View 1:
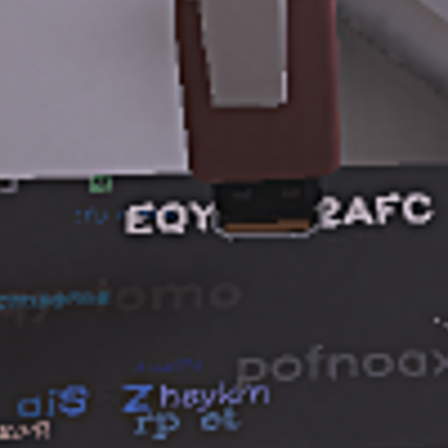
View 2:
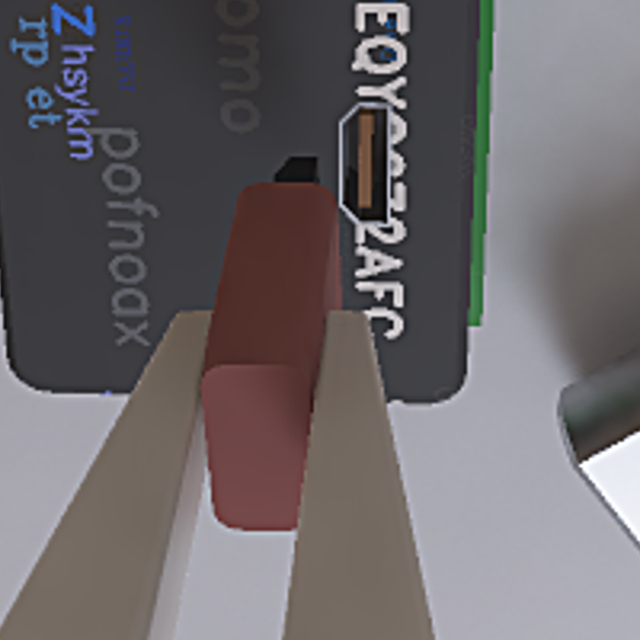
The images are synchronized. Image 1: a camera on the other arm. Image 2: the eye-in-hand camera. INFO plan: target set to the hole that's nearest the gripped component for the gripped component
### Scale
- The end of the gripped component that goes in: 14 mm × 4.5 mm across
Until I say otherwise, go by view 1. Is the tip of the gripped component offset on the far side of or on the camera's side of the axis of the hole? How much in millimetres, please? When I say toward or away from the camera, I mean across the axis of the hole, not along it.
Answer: camera's side, 6.2 mm

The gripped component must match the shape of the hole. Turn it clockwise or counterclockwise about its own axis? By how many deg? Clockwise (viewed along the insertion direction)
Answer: clockwise, 2 deg

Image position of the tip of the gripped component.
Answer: x=268, y=205

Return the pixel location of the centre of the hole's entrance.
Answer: x=268, y=222

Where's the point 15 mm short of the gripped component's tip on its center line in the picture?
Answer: x=262, y=120

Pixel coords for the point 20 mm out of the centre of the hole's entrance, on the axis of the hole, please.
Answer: x=258, y=113

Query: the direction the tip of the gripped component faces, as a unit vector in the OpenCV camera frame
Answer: [0.00, 0.72, 0.70]

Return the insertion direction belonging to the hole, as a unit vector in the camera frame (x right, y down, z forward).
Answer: [0.02, 0.72, 0.70]

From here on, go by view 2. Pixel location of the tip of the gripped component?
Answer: x=299, y=213

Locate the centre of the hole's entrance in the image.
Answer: x=365, y=165

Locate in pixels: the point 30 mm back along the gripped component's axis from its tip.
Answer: x=270, y=390

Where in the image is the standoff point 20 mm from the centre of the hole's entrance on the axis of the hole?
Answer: x=352, y=266

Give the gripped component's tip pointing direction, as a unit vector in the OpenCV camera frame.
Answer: [0.00, -0.53, 0.85]

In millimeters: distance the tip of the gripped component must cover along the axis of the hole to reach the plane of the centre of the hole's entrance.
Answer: 9.4 mm

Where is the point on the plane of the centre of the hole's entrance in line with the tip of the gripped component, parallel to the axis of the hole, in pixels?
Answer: x=307, y=168

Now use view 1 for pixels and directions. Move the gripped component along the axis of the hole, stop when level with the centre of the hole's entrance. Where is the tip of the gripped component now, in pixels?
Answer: x=272, y=255

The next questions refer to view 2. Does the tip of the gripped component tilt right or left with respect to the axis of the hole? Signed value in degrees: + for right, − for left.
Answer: 0
